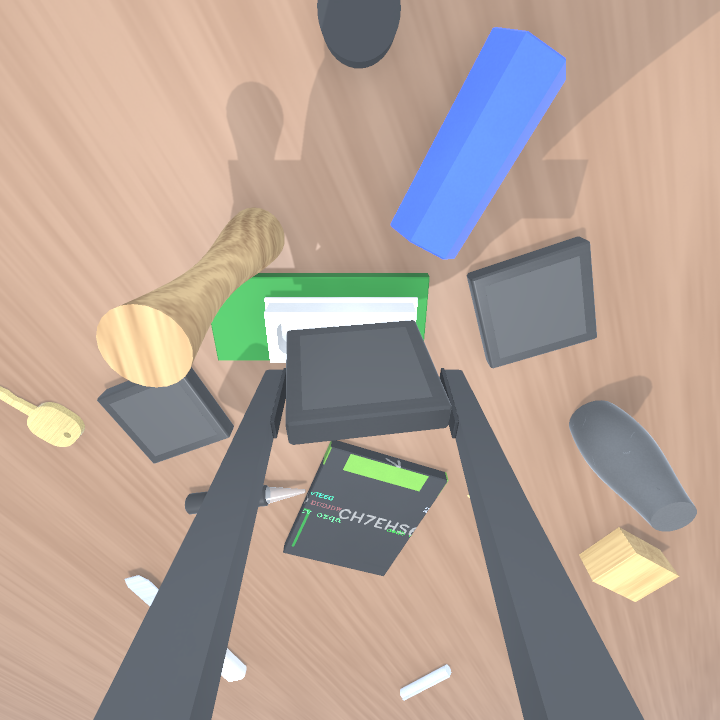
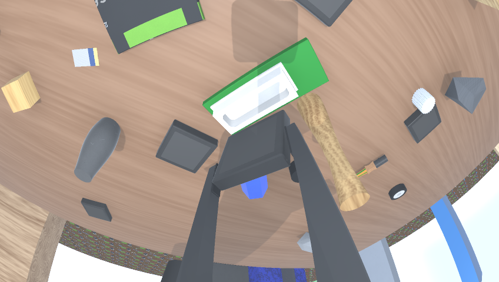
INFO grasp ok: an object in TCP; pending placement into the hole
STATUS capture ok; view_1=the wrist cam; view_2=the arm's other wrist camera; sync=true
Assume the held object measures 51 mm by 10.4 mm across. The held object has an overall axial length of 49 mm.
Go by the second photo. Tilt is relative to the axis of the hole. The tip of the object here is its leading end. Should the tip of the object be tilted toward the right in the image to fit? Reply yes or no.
no

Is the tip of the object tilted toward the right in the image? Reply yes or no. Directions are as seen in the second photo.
yes

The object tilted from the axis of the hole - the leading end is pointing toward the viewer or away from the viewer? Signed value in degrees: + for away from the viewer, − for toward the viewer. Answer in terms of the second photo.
6

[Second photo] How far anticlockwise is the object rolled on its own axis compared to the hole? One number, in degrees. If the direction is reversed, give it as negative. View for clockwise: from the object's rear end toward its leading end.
1

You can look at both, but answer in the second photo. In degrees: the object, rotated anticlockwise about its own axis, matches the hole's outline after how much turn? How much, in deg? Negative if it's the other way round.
-1

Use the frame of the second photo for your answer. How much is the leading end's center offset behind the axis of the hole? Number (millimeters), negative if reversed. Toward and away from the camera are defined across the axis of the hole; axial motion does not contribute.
10.7

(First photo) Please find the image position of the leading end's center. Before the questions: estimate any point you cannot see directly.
(352, 334)

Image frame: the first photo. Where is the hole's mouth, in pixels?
(340, 338)

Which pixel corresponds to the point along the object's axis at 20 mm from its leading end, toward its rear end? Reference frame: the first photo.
(358, 367)

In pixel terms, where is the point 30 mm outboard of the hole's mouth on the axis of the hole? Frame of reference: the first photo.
(337, 373)

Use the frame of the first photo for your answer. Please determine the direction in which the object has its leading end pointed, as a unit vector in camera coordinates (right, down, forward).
[-0.13, -0.63, 0.76]

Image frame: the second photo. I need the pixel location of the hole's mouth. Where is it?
(255, 105)

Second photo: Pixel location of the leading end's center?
(257, 128)

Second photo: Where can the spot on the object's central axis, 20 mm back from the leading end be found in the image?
(254, 145)

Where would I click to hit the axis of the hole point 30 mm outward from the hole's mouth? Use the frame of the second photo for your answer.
(258, 129)

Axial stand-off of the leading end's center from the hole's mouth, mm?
15.4 mm

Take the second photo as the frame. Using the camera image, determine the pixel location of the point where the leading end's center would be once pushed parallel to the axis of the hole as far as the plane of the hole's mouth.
(255, 116)

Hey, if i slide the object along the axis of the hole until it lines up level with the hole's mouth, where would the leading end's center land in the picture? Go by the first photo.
(352, 319)

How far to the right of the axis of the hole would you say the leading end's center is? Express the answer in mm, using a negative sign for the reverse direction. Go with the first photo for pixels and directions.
4.6

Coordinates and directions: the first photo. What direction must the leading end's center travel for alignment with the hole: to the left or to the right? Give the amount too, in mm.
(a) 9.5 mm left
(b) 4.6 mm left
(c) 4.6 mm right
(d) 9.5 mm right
b
